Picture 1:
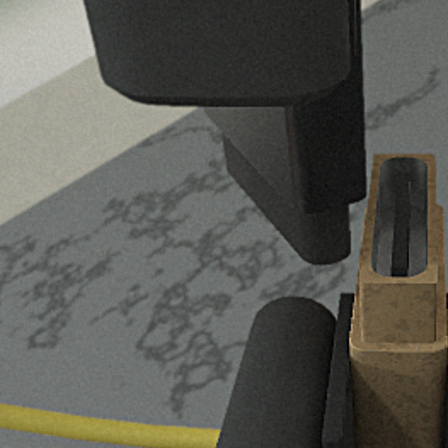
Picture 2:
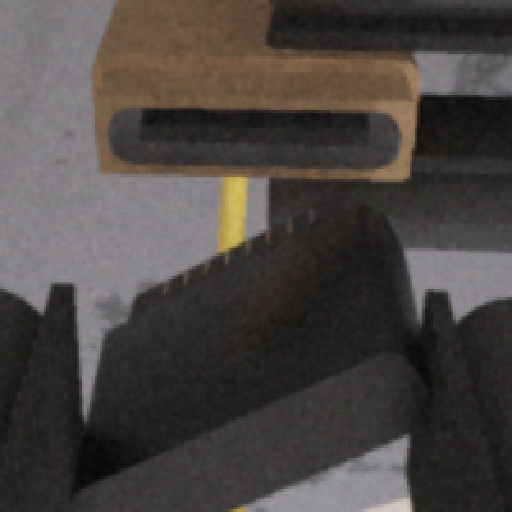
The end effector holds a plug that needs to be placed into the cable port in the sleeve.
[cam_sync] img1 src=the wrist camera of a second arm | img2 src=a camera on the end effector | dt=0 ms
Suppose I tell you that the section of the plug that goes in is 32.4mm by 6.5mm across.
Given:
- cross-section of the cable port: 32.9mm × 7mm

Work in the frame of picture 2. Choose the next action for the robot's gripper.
Twist the plug 30° clockwise, as seen from its back end. Move the plug 15.9 mm closer to the camera. Then slide it straight in.

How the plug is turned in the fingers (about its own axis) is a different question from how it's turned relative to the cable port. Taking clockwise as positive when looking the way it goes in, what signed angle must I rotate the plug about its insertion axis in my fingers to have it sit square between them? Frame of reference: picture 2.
30°

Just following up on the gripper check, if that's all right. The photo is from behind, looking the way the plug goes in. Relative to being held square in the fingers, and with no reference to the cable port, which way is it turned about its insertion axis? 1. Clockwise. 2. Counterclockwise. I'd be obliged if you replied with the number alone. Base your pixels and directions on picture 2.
2
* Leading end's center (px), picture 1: (284, 207)
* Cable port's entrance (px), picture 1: (401, 210)
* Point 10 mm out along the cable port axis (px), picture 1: (401, 140)
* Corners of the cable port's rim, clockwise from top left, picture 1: (381, 157), (427, 157), (427, 277), (369, 276)
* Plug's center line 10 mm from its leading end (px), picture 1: (277, 137)
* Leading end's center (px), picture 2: (251, 264)
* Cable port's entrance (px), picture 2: (254, 138)
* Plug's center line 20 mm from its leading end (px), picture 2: (249, 354)
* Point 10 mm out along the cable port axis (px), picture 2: (253, 175)
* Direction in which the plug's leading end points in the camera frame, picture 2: [0.01, -0.54, 0.84]
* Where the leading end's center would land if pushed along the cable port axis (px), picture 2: (251, 264)
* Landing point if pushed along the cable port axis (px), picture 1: (284, 208)

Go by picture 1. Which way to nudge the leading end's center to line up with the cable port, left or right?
Right
